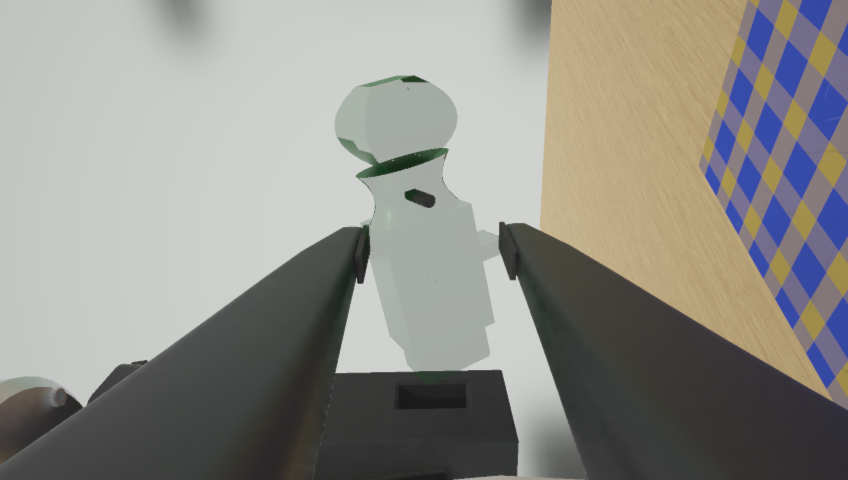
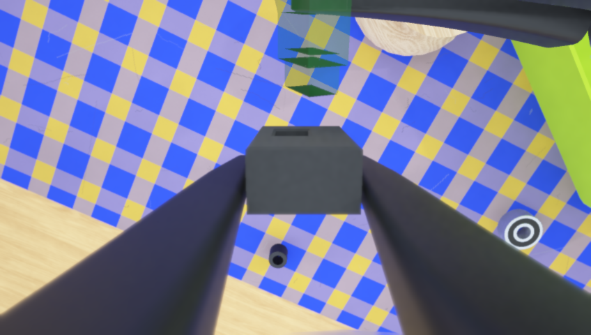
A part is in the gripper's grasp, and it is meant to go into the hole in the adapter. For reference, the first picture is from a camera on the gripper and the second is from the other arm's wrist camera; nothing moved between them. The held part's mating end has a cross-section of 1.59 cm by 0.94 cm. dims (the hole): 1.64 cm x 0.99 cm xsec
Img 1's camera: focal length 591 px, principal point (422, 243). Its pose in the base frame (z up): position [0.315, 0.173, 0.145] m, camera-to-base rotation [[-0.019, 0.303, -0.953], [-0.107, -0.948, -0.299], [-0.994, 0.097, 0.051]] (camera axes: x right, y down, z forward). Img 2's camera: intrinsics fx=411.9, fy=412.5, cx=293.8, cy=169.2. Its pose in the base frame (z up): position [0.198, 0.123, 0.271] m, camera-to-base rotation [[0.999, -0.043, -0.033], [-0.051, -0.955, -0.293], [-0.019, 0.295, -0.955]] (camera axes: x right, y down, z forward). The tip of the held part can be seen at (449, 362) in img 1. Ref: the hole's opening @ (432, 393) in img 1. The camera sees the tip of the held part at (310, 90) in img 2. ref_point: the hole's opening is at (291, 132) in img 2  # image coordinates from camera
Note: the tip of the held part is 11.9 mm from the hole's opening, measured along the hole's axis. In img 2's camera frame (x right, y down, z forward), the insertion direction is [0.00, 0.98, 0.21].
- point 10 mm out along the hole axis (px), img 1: (432, 356)
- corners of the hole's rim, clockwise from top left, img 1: (398, 382), (466, 381), (469, 406), (397, 407)
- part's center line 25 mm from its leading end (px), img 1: (425, 259)
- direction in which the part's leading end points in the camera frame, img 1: [0.21, 0.91, 0.35]
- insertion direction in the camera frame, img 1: [0.02, 0.94, 0.35]
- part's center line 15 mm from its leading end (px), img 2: (311, 37)
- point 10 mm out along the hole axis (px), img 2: (291, 97)
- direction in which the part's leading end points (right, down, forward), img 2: [-0.01, 0.92, 0.39]
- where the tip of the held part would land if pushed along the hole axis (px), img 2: (310, 130)
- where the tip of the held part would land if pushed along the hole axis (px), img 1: (449, 407)
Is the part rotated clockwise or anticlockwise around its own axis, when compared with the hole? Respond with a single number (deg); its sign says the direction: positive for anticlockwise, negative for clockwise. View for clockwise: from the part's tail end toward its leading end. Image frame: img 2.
+26
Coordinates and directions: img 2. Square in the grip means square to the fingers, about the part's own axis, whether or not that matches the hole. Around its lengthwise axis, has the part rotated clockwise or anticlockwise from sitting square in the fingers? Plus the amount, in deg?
26° anticlockwise
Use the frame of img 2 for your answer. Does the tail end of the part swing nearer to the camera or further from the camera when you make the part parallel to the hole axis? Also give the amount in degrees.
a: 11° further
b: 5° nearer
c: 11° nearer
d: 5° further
a
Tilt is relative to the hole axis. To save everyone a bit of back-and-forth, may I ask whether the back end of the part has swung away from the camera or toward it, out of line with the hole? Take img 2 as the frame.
Toward
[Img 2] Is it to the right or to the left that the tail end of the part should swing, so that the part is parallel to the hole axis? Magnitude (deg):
1° left
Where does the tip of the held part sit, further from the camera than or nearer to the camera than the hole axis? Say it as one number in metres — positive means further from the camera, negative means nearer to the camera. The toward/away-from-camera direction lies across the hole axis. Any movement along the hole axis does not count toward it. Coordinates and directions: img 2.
+0.0037
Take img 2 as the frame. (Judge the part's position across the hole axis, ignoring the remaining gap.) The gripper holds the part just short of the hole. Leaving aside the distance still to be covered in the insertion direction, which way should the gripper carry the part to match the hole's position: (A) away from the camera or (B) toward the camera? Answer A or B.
B
